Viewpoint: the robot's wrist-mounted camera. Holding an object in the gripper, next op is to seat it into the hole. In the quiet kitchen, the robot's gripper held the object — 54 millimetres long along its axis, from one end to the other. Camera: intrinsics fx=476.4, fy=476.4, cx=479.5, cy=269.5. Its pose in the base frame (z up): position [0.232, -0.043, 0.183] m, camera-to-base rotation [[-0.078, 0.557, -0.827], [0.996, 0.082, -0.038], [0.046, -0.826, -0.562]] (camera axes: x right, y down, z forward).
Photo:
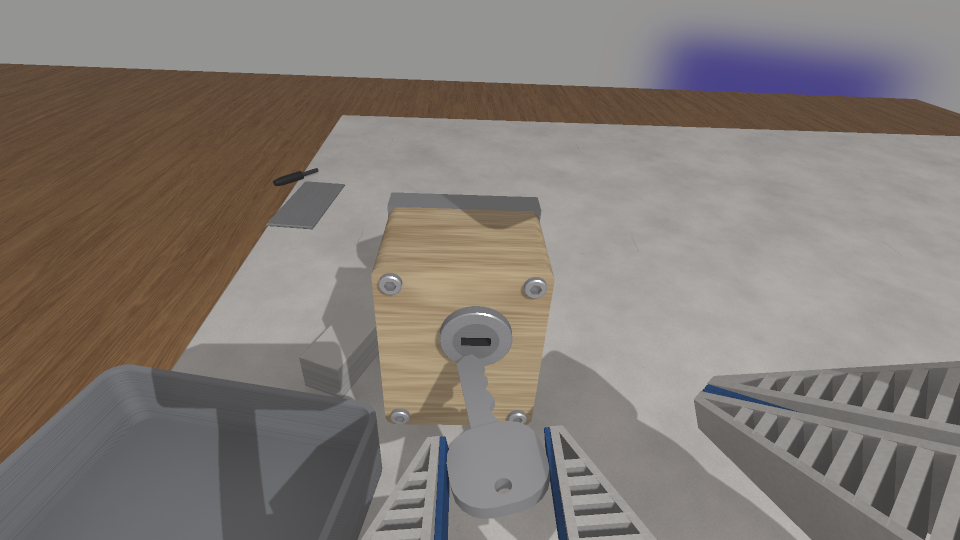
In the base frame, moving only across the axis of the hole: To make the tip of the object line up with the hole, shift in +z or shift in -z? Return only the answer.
+z
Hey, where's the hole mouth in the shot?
[476, 341]
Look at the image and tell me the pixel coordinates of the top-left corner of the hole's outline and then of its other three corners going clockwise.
[461, 337], [491, 338], [490, 346], [460, 345]
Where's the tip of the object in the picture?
[469, 358]
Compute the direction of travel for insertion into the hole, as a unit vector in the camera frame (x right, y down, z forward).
[-0.02, -0.56, 0.83]
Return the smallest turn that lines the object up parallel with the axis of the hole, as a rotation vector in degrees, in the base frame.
[-1, 7, -9]
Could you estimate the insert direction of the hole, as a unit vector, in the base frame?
[-1.00, -0.10, 0.00]
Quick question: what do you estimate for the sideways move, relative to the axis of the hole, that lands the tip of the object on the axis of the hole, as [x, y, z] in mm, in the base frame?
[-0.2, 1.9, 6.7]
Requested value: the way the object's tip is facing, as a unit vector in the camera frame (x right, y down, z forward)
[-0.18, -0.45, 0.87]
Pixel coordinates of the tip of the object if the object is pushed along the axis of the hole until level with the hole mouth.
[469, 357]
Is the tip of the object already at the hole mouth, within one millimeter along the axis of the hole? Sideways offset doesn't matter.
yes
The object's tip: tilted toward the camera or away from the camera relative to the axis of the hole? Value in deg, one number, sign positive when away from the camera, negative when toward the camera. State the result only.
7
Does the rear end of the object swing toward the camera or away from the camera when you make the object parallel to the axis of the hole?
away
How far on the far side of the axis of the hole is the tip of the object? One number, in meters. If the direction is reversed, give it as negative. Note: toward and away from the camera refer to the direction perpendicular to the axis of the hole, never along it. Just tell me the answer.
0.0066
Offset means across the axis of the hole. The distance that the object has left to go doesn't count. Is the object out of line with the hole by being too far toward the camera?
No
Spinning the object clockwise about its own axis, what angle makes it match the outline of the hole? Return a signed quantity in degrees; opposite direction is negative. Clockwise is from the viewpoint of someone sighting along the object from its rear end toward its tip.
10
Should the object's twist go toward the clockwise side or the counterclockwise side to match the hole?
clockwise
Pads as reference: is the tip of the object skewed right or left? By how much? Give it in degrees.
left, 11°
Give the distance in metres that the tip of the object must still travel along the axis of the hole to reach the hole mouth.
0.0005 m
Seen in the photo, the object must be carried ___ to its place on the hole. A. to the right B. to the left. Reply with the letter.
A
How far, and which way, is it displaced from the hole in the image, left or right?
2.2 mm left
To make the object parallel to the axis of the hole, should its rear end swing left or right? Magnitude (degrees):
left, 9°
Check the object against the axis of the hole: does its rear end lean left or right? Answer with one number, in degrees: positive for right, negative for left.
9
